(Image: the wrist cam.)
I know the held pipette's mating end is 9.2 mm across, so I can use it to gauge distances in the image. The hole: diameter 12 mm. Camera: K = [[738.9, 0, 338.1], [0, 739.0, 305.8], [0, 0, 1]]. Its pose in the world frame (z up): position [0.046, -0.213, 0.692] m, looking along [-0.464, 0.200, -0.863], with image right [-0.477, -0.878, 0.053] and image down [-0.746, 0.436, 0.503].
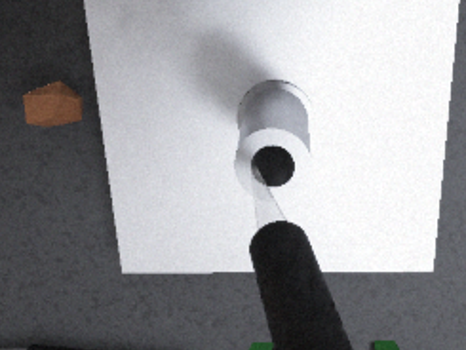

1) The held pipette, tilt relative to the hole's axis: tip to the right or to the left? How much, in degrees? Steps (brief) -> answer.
Tip at (253, 169)
50 mm back along its center line: (285, 264)
If it were straight, that would be at (242, 251)
The difference has a component of 43.6 px to the right
At about 4.74 px/mm, that's 43.6 / 4.74 = 9.2 mm
Its tail end leans asin(9.2 / 50) = 11° that way, so its tip points to the left
Answer: Left, 11 degrees
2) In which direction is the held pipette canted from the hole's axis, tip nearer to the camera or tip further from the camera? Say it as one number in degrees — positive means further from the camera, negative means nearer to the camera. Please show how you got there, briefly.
Tip at (253, 169)
50 mm back along its center line: (285, 264)
If it were straight, that would be at (242, 251)
The difference has a component of 11.1 px further from the camera
At about 4.23 px/mm, that's 11.1 / 4.23 = 2.6 mm
Its tail end leans asin(2.6 / 50) = 3° that way, so its tip points nearer to the camera
Answer: -3
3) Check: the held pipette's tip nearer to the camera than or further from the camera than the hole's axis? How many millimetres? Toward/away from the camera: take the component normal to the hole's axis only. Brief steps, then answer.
Tip at (253, 169), hole at (272, 166)
Gap along the axis ≈ 1.2 mm
Pushed straight in, it lands at (253, 167)
Its miss has a component of 3.7 px further from the camera
Scale that way ≈ 3.55 px/mm
Offset = 3.7 / 3.55 = 1.0 mm
Answer: Further, 1.0 mm
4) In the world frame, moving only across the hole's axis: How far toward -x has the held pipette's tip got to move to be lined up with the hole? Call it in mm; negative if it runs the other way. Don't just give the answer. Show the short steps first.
Move to the right ≈ 5.0 mm, along [-0.60, -0.80, 0.00]
Move further from the camera ≈ -1.1 mm, along [-0.80, 0.60, 0.00]
x: 5.0 × -0.6 + -1.1 × -0.8 = -2.1 mm
Answer: +2.1
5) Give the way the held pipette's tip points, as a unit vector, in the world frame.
[0.15, 0.12, -0.98]
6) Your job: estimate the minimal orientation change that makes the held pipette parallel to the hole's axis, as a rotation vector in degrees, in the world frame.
[-7, 9, 0]
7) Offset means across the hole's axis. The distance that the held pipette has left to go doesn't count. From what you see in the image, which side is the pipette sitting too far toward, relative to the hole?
The left
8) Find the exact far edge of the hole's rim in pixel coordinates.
(270, 187)
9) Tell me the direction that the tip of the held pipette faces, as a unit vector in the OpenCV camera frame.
[-0.23, -0.56, 0.80]
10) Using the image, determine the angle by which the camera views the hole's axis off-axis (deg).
20 degrees
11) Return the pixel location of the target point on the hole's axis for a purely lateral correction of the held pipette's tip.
(272, 168)
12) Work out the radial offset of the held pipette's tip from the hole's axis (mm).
5.1 mm
